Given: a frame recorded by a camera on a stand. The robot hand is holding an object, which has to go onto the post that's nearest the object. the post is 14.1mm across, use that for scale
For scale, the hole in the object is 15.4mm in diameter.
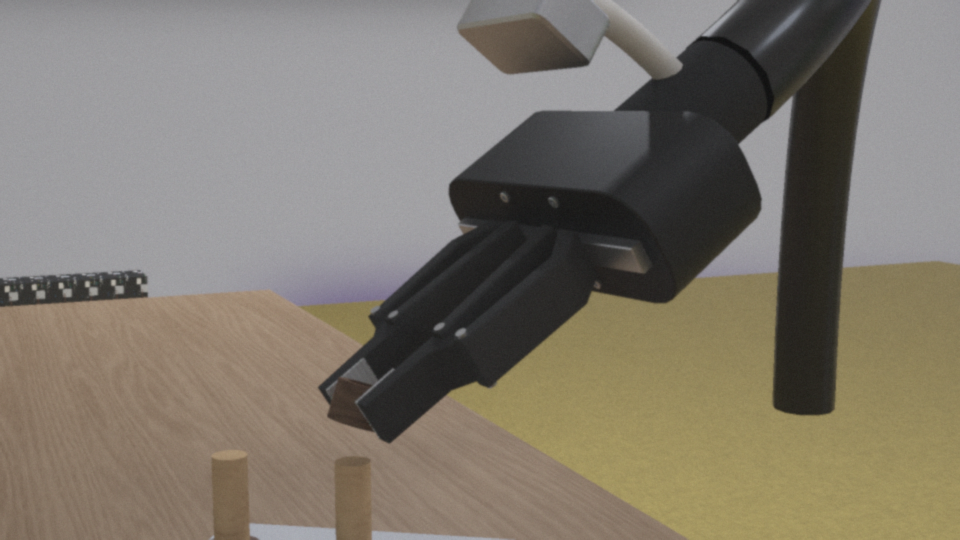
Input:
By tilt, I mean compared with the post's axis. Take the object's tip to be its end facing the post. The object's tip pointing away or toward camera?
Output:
toward

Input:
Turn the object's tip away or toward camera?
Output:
away

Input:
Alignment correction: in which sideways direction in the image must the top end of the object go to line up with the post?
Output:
Left

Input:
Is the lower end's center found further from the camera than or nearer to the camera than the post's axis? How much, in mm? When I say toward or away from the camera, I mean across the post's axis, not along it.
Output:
1.7 mm further

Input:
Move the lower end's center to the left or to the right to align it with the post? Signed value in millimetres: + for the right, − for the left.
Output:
-1.2

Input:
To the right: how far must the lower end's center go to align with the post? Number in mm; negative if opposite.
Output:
-1.2
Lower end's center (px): (354, 424)
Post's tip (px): (352, 461)
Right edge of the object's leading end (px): (383, 432)
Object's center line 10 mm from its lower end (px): (362, 399)
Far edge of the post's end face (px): (352, 456)
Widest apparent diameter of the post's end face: 36 px
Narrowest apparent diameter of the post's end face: 10 px
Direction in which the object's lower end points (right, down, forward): [-0.28, 0.96, -0.05]
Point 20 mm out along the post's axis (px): (351, 411)
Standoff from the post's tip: 14.1 mm
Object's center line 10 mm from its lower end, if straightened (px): (354, 399)
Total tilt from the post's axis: 20°
